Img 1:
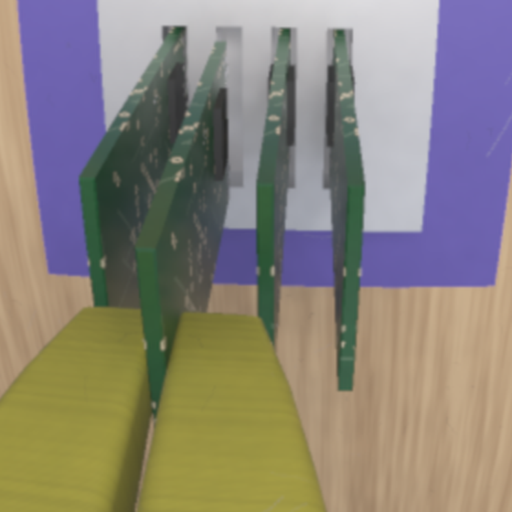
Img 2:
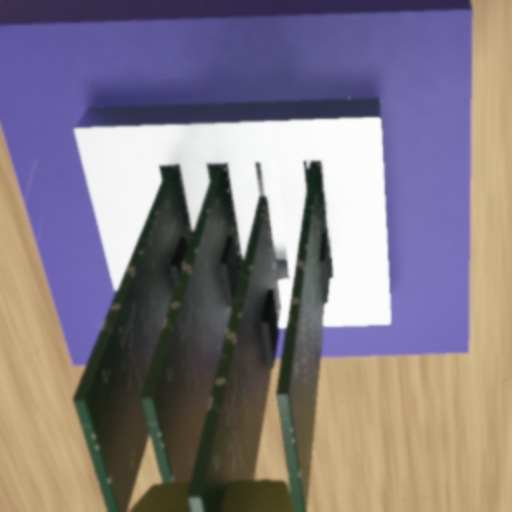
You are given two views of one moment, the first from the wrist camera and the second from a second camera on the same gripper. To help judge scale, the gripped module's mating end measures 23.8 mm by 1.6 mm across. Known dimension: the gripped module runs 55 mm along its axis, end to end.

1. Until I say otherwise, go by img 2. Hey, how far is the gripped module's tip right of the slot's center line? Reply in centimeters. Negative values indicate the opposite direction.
0.06

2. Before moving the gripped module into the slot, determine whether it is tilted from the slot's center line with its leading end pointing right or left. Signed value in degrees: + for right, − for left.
0.4

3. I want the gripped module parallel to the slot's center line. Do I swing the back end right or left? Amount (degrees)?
0.4° right

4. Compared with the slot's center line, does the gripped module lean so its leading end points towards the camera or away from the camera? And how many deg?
0.0°

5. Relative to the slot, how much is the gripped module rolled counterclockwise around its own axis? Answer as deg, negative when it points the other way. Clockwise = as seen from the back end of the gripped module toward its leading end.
0.0

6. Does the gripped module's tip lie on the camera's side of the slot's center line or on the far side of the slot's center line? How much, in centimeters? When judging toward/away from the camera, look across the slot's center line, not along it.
0.08 cm to the far side

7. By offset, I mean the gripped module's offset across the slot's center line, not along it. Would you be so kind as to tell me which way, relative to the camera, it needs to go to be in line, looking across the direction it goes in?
Toward the camera
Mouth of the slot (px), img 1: [230, 109]
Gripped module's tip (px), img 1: [222, 121]
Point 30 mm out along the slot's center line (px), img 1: [205, 201]
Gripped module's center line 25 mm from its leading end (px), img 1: [200, 203]
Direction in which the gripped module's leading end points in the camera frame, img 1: [0.02, -0.32, 0.95]
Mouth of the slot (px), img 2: [273, 223]
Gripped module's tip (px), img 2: [270, 252]
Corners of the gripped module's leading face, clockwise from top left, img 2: [258, 194], [268, 194], [282, 306], [273, 306]
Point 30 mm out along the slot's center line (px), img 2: [248, 350]
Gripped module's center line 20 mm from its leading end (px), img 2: [254, 339]
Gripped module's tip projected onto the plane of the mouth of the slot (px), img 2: [275, 227]
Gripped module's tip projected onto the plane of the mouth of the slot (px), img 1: [227, 104]

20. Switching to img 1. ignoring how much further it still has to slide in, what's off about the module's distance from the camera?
it's too close

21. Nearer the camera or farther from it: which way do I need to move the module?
Farther from it.
